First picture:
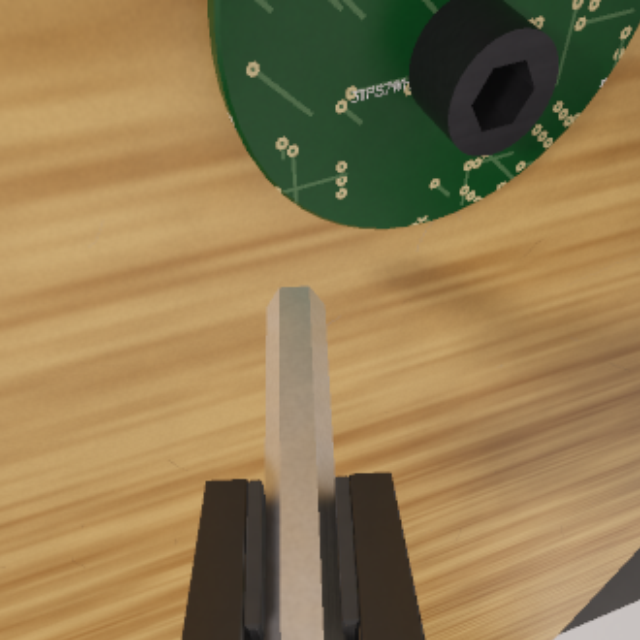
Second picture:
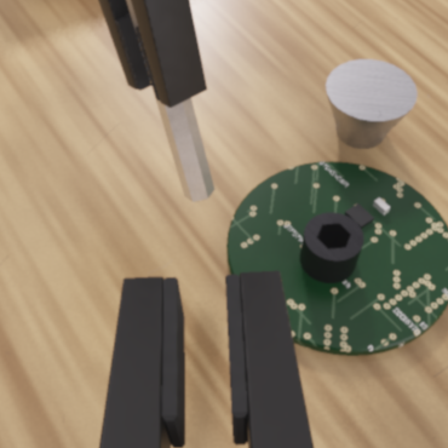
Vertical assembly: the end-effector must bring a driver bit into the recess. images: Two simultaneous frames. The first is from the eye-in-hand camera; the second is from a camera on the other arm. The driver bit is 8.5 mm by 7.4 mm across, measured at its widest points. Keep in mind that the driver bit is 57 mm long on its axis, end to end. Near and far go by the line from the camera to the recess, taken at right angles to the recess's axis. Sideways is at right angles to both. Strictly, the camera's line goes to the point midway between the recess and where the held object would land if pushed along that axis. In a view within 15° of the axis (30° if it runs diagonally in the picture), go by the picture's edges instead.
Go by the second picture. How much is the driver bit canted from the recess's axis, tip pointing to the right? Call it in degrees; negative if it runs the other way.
+14
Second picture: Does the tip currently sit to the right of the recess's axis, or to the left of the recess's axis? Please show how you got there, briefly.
Tip at (200, 194), recess at (333, 235)
Gap along the axis ≈ 2.4 mm
Pushed straight in, it lands at (200, 199)
Its miss has a component of 136.5 px to the left
Scale that way ≈ 3.72 px/mm
Offset = 136.5 / 3.72 = 36.7 mm
Final answer: Left
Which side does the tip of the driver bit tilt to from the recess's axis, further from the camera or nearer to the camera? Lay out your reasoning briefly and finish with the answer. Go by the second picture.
Tip at (200, 194)
20 mm back along its center line: (182, 129)
If it were straight, that would be at (197, 142)
The difference has a component of 14.9 px further from the camera
At about 2.96 px/mm, that's 14.9 / 2.96 = 5.0 mm
Its rear end leans asin(5.0 / 20) = 14° that way, so its tip points nearer to the camera
Final answer: Nearer
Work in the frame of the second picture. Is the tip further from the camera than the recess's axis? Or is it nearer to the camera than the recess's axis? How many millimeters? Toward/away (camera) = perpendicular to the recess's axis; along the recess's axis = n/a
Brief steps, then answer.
The second picture: tip at (200, 194), recess at (333, 235)
The first picture: tip at (295, 303), recess at (503, 97)
Let g be the gap along the axis, d the offset away from the second picture's camera, and s the offset to the right in the second picture
s ≈ -36.7 mm
In the second picture it looks 2.4 mm out along the axis: 0.6 g + 0.79 d + 0.14 s = 2.4
In the first picture it looks -4.9 mm out along the axis: 0.71 g - 0.71 d + 0.03 s = -4.9
Solving: g = 2.4 mm, d = 7.7 mm
Final answer: 7.7 mm further
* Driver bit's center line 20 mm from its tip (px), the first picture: (298, 413)
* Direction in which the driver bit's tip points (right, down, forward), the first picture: [-0.04, -0.84, 0.54]
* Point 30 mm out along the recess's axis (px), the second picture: (354, 157)
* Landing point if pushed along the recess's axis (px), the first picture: (289, 293)
